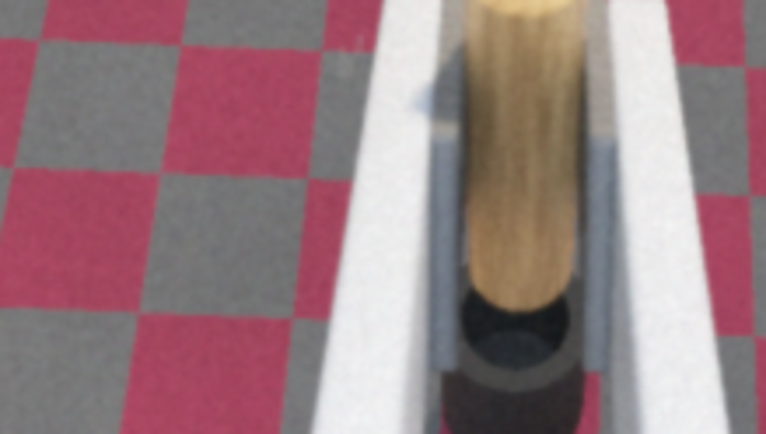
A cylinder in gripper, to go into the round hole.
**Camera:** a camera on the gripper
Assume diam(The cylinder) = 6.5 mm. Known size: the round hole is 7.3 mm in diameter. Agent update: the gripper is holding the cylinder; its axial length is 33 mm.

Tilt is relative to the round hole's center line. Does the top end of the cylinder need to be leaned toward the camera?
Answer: Yes
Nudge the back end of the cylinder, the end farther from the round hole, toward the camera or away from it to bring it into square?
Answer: Toward the camera
